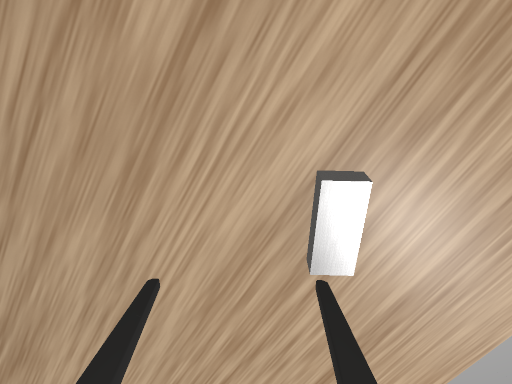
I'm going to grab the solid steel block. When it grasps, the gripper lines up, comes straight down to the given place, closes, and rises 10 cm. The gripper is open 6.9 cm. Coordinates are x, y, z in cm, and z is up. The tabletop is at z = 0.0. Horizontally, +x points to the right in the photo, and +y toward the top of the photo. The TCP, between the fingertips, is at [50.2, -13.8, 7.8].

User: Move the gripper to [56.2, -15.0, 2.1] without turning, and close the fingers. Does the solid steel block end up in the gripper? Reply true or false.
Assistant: false

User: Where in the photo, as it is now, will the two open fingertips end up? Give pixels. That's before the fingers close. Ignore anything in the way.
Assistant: [284, 237] and [394, 238]
